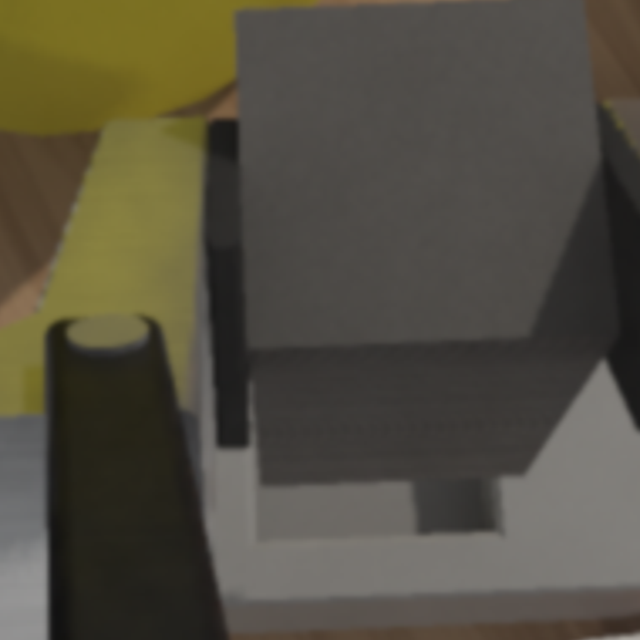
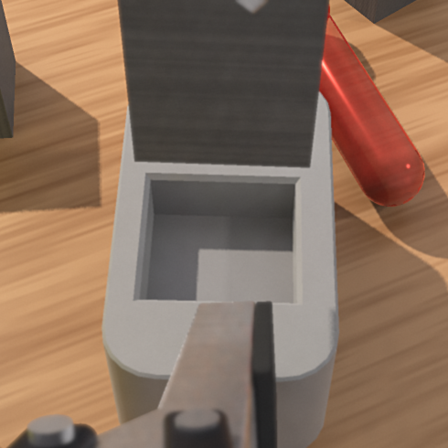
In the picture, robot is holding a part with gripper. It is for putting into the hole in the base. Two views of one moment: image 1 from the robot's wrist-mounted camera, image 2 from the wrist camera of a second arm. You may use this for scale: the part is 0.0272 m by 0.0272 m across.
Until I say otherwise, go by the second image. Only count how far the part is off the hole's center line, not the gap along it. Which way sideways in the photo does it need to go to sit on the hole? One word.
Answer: left
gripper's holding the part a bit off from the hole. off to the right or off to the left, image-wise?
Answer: to the right
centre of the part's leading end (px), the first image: (383, 353)
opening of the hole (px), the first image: (368, 417)
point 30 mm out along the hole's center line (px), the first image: (380, 356)
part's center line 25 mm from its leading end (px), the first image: (396, 287)
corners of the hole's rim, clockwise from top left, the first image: (247, 309), (476, 299), (496, 530), (256, 540)
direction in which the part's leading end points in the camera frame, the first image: [0.02, 0.34, 0.94]
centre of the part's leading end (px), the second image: (225, 101)
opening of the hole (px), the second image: (220, 236)
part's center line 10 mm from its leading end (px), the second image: (225, 54)
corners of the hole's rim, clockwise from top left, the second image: (150, 176), (295, 180), (297, 300), (138, 296)
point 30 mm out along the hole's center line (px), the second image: (219, 124)
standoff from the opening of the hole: 35.2 mm
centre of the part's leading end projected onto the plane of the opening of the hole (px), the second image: (225, 236)
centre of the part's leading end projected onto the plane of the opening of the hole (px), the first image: (369, 424)
